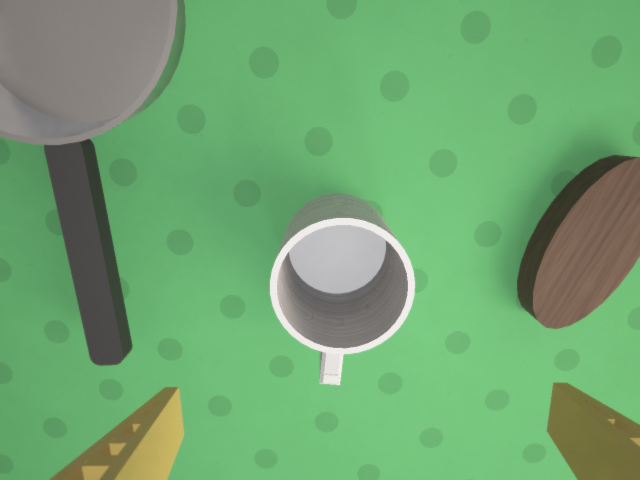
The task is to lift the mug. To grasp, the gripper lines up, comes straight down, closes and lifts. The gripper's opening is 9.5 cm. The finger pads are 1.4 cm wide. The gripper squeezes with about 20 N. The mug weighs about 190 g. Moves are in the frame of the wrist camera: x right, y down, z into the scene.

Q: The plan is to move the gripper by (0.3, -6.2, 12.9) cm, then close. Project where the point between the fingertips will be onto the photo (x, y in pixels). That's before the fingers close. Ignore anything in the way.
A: (346, 207)

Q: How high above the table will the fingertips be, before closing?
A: 5.3 cm

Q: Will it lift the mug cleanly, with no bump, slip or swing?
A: No.

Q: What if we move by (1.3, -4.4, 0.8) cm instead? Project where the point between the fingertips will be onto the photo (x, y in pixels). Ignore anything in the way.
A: (407, 238)

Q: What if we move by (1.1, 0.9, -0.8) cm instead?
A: (416, 459)

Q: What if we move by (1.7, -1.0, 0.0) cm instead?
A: (432, 369)

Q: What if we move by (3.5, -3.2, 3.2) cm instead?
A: (459, 274)

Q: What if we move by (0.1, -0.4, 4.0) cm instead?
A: (355, 352)

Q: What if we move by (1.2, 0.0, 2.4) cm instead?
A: (396, 379)

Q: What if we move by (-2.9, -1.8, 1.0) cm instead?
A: (258, 329)

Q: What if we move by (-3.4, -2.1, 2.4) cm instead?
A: (247, 311)
